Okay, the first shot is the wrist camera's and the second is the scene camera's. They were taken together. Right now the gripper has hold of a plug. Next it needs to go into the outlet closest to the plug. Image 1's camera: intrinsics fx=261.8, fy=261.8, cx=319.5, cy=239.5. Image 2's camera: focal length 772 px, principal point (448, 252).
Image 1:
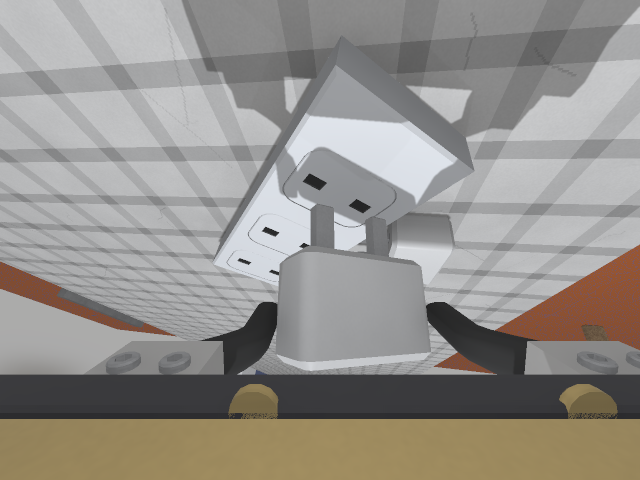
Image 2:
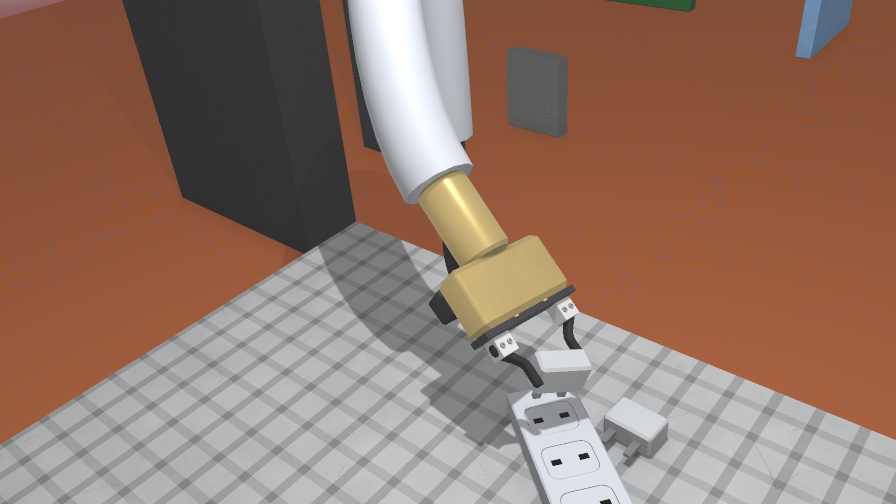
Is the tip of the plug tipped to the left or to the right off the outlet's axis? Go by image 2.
left
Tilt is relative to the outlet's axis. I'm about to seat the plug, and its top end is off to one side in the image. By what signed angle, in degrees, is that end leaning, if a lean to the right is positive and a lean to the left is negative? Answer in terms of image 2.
16°
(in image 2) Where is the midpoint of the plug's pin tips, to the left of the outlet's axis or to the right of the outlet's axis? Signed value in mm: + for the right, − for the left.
-2.8
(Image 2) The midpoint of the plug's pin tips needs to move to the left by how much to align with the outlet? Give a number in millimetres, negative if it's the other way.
-2.8
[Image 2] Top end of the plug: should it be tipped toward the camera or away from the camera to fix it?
away
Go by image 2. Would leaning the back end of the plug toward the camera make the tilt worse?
Yes
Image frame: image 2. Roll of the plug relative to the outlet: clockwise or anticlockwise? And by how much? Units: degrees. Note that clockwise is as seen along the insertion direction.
anticlockwise, 2°
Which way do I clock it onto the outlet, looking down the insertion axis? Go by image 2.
Clockwise
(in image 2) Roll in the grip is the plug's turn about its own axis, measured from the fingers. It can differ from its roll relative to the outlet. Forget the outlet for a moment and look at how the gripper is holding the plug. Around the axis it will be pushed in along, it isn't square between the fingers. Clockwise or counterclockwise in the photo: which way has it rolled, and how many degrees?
clockwise, 29 degrees
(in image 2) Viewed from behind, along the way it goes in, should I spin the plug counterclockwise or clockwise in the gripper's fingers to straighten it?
counterclockwise
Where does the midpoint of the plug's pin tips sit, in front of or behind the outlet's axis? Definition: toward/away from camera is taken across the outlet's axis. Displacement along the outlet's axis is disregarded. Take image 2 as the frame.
behind
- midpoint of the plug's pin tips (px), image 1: (350, 213)
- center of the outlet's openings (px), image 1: (338, 194)
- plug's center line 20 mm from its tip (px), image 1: (352, 271)
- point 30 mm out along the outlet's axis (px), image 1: (330, 260)
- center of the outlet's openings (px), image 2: (551, 417)
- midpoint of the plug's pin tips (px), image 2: (547, 396)
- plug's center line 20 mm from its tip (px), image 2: (555, 380)
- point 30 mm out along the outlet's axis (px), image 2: (551, 390)
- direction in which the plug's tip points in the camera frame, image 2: [-0.20, 0.75, 0.63]
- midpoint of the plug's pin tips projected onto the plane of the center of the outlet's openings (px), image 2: (548, 409)
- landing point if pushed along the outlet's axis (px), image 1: (353, 181)
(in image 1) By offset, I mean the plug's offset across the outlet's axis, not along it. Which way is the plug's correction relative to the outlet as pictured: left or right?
Left
